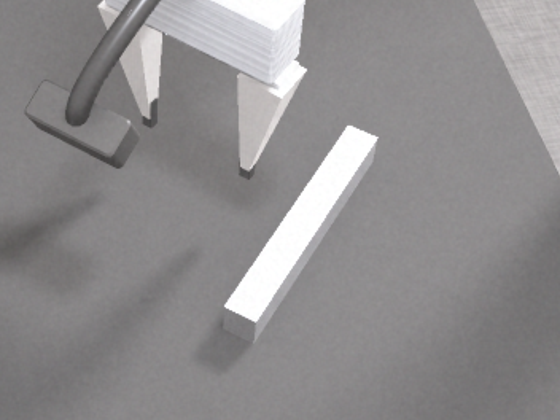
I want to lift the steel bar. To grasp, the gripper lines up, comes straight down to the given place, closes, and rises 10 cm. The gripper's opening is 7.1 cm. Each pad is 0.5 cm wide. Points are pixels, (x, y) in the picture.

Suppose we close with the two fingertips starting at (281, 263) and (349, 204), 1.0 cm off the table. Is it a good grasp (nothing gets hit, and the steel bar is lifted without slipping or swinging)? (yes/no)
no
